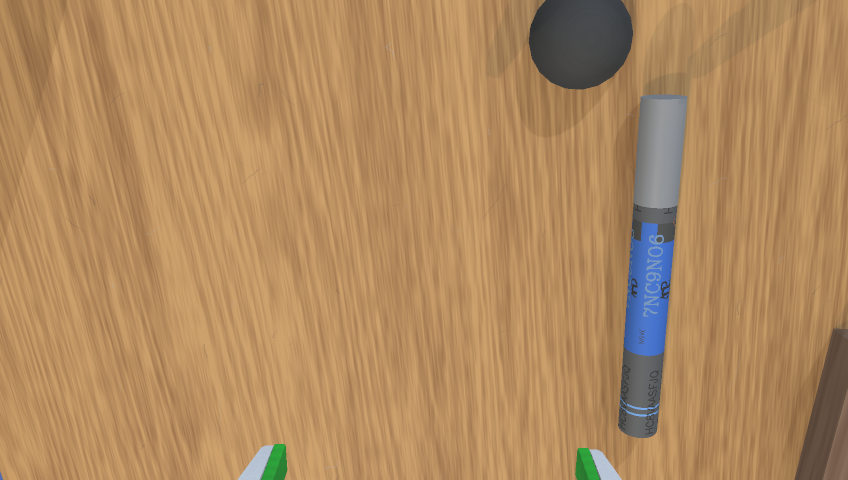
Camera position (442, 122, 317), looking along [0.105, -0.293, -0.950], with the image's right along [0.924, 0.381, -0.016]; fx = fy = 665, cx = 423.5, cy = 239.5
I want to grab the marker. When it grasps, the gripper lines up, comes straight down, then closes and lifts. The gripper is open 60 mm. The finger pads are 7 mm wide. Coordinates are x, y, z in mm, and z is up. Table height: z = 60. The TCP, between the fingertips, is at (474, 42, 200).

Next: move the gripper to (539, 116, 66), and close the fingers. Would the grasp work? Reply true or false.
true

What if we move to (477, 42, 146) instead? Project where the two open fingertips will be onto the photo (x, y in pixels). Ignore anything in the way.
(337, 343) and (547, 345)

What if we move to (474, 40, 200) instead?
(283, 465) and (570, 469)

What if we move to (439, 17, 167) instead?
(154, 412) and (385, 415)
